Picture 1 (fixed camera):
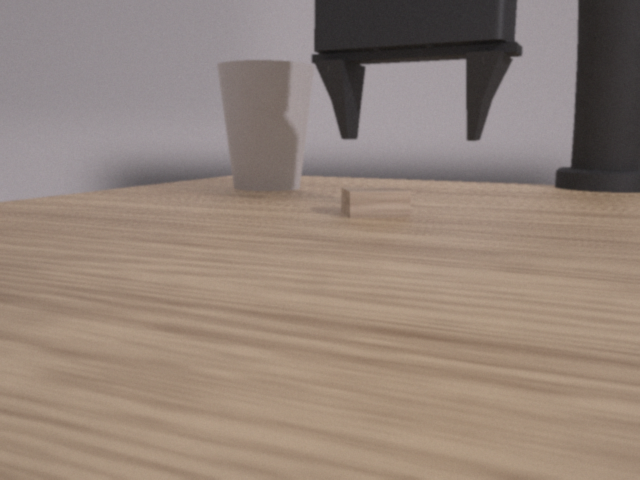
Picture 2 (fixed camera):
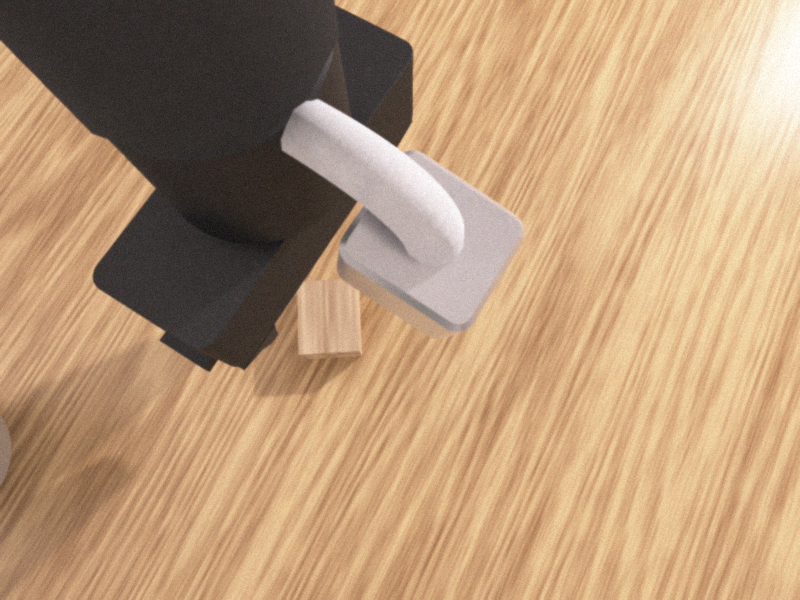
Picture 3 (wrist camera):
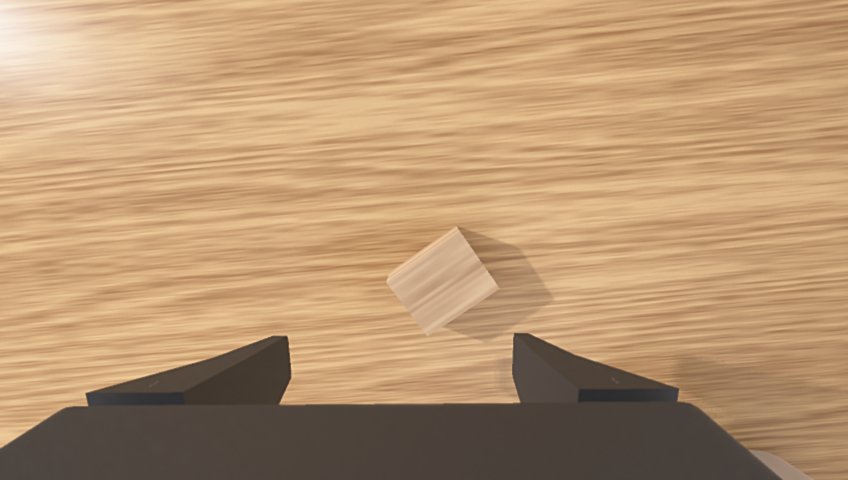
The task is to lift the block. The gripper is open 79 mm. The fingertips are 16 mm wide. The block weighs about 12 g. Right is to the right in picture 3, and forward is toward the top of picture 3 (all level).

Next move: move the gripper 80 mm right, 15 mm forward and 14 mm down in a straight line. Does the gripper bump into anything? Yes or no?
No
